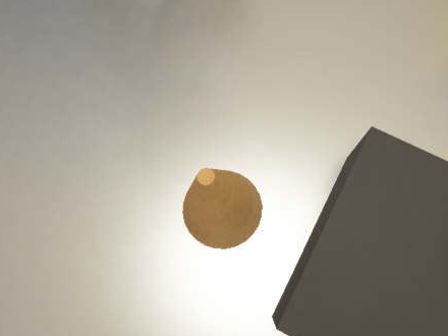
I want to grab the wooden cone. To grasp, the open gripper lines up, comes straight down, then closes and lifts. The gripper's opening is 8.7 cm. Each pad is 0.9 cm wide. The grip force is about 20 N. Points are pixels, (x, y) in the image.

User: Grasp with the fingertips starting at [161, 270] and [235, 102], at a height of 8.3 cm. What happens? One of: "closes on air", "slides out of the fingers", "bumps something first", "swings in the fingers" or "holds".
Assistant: holds
